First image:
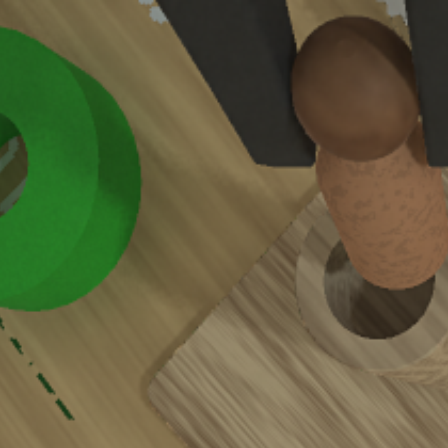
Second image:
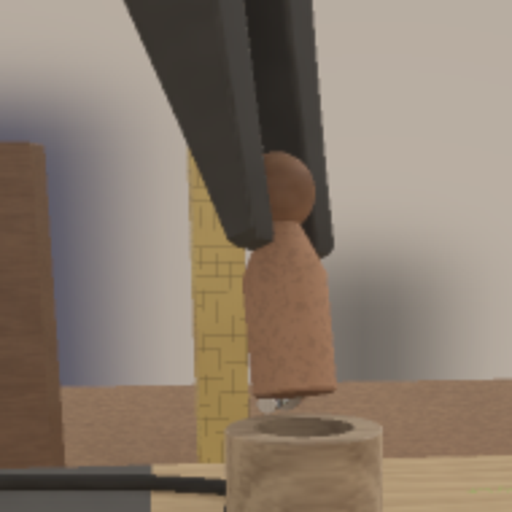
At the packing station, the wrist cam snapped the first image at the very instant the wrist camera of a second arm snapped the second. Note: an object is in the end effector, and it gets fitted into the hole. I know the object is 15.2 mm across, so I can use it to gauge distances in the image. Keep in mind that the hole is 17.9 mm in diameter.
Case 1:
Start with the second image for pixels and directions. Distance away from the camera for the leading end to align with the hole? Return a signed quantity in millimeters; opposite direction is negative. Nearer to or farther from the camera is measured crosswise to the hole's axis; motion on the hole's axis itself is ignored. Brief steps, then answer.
The second image: leading end at [295, 394], hole at [303, 427]
The first image: leading end at [398, 240], hole at [378, 280]
Let g be the gap along the axis, d the offset away from the second image's camera, and s the offset to the right in the second image
s ≈ -1.5 mm
In the second image it looks 5.8 mm out along the axis: 0.98 g + 0.19 d = 5.8
In the first image it looks -6.4 mm across the axis (down is positive): -0.89 d + 0.45 s = -6.4
Solving: g = 4.7 mm, d = 6.4 mm
Answer: -6.4
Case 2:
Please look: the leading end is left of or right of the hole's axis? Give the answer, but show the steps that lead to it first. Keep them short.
Leading end at [295, 394], hole at [303, 427]
Gap along the axis ≈ 4.7 mm
Pushed straight in, it lands at [295, 420]
Its miss has a component of 8.5 px left
Scale that way ≈ 5.61 px/mm
Offset = 8.5 / 5.61 = 1.5 mm
Answer: Left
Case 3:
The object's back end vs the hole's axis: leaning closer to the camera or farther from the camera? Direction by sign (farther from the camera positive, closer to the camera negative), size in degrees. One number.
+14
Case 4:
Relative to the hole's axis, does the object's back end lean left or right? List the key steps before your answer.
Leading end at [295, 394]
30 mm back along its center line: [280, 226]
If it were straight, that would be at [293, 222]
The difference has a component of 13.5 px left
At about 5.7 px/mm, that's 13.5 / 5.7 = 2.4 mm
Its back end leans asin(2.4 / 30) = 5° that way, so its leading end points right
Answer: Left
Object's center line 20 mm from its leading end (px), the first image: [379, 170]
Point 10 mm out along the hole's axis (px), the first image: [356, 267]
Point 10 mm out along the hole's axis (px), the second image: [303, 370]
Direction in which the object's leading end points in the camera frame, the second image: [0.09, 0.99, 0.05]
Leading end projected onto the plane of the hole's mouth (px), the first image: [407, 247]
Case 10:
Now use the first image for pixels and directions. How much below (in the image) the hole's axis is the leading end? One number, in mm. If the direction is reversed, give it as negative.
-4.7
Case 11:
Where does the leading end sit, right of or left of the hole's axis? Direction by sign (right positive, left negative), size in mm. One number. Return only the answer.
+4.6
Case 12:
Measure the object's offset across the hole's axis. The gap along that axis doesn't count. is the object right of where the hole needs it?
yes
